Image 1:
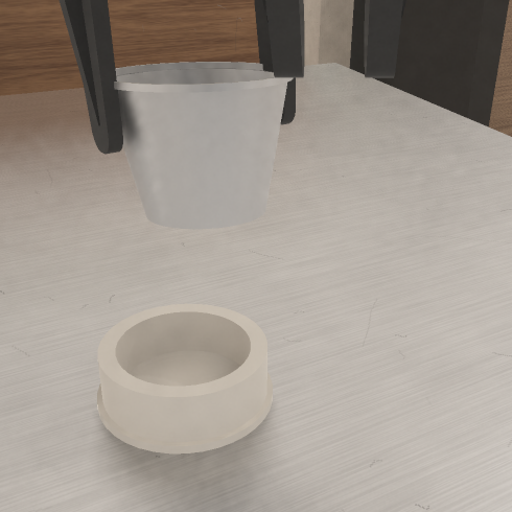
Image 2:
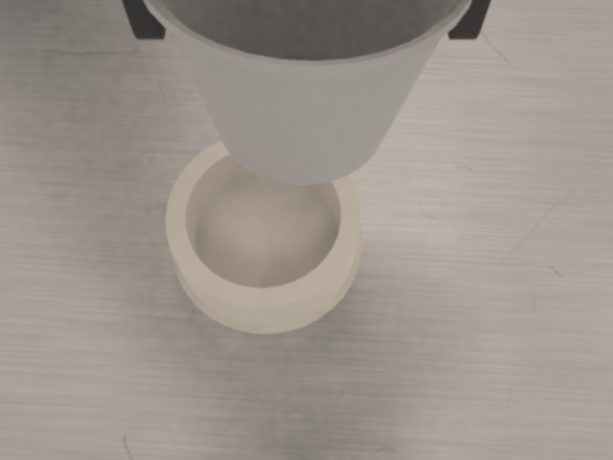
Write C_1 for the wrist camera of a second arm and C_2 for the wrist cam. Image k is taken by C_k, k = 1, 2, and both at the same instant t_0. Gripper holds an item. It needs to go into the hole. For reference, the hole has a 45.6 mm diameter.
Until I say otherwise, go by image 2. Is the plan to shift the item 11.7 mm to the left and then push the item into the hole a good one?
Not yet. Tilt the item's rear end 2° to the left and 8° toward the viewer, pivoting on its lower end. Then make that move, and guide it straight in.
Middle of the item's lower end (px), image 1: (206, 211)
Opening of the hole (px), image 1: (184, 346)
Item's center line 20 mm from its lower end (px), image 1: (201, 148)
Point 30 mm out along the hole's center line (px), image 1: (179, 268)
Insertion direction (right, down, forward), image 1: [-0.06, 0.85, 0.52]
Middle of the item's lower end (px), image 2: (301, 116)
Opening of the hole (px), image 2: (263, 213)
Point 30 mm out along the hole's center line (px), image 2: (255, 162)
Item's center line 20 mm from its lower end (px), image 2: (303, 47)
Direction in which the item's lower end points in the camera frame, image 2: [-0.03, 0.52, 0.85]
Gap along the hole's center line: 46.7 mm
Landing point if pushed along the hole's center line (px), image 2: (302, 206)
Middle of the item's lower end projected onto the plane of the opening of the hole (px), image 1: (210, 333)
